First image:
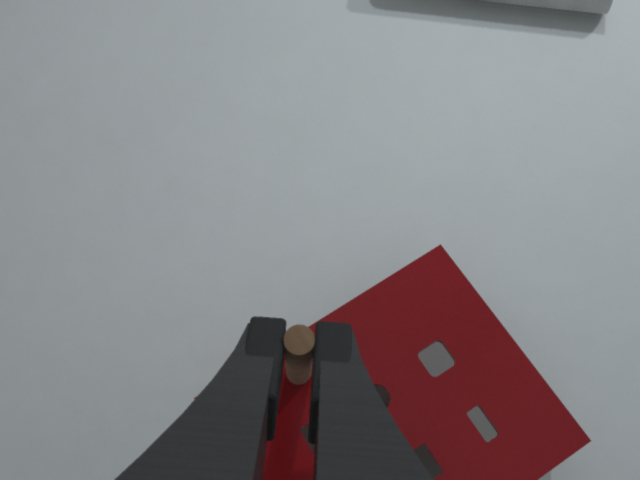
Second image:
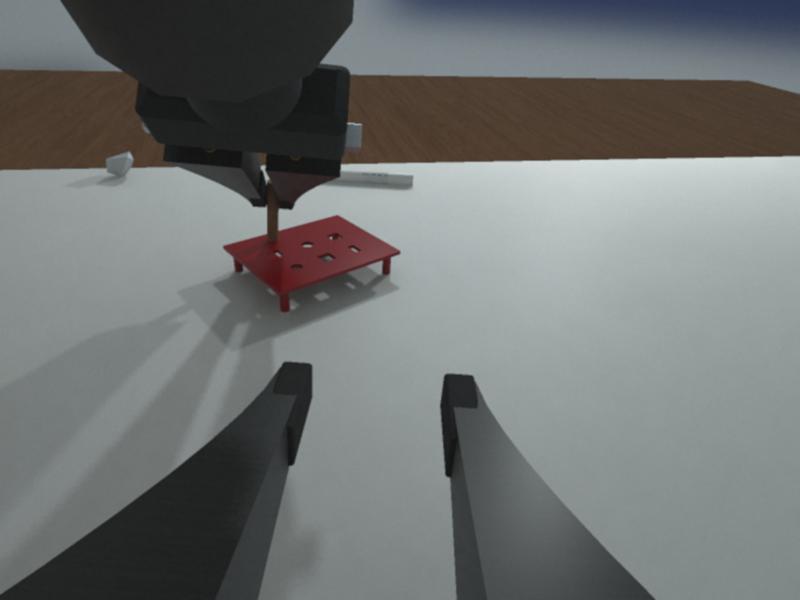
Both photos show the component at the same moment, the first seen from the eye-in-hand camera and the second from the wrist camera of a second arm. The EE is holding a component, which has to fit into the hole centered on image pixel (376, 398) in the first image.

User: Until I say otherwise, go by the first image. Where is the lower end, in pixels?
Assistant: (298, 371)
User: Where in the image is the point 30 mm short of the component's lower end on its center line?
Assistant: (299, 345)
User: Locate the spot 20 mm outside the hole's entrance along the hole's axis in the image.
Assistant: (380, 385)
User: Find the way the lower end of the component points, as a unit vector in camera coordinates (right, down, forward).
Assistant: [-0.03, 0.39, 0.92]
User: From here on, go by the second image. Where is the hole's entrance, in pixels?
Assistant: (307, 244)
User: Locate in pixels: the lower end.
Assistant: (272, 239)
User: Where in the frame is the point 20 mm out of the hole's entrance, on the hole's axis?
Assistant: (306, 212)
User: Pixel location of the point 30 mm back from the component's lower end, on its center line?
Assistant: (272, 190)
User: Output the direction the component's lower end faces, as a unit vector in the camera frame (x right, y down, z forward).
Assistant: [-0.12, 0.85, 0.51]
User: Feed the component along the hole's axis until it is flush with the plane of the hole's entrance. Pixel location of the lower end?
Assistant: (272, 239)
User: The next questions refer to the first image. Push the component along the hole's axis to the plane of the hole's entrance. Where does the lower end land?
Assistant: (298, 372)
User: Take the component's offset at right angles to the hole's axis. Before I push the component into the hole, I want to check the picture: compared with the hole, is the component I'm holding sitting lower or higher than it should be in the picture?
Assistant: higher
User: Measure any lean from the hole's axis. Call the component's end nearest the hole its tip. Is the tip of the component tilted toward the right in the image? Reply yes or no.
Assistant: no
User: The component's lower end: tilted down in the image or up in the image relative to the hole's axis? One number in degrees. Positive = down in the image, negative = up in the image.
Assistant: +1
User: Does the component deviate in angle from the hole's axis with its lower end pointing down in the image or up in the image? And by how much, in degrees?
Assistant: Down, 1°
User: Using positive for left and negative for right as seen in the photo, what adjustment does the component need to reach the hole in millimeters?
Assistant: -20 mm
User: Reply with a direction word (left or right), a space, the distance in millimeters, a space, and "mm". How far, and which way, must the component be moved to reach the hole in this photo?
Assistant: right 20 mm
